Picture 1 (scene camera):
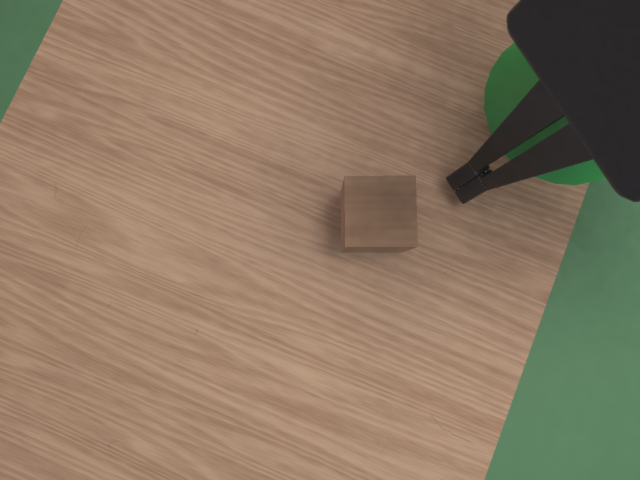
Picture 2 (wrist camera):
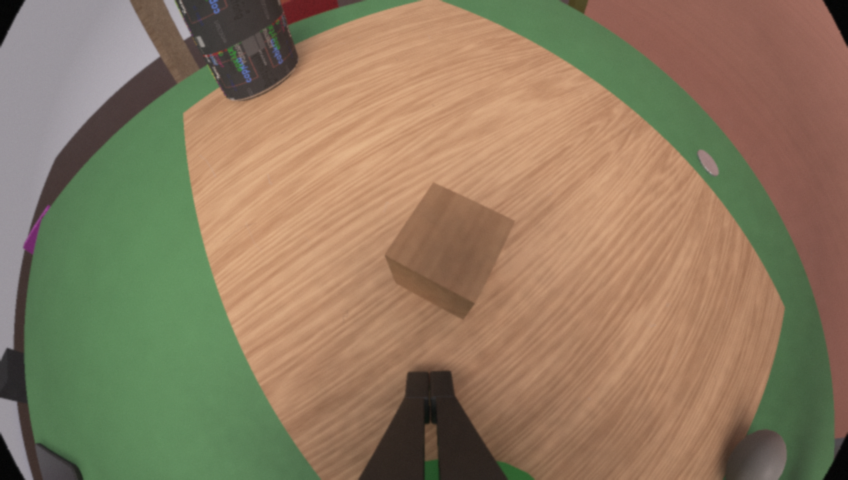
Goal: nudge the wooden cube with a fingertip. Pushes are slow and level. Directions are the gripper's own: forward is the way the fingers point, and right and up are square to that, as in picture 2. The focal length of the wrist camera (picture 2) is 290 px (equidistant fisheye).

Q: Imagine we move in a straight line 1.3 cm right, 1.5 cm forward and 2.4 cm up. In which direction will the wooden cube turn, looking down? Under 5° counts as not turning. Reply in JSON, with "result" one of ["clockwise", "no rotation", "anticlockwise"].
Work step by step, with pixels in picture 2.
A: The push goes from [429, 384] to [463, 305].
In picture 2, it goes mostly up.
The center of mass is at [449, 255]. Projected to the push's height, it's at [447, 265].
The push's line passes right of the center of mass.
Pushing up, right of the center of mass, turns it counterclockwise.
Answer: {"result": "anticlockwise"}

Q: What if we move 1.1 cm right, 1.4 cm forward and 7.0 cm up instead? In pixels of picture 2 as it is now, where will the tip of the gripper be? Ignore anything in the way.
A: [455, 175]

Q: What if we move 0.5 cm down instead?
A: [428, 395]
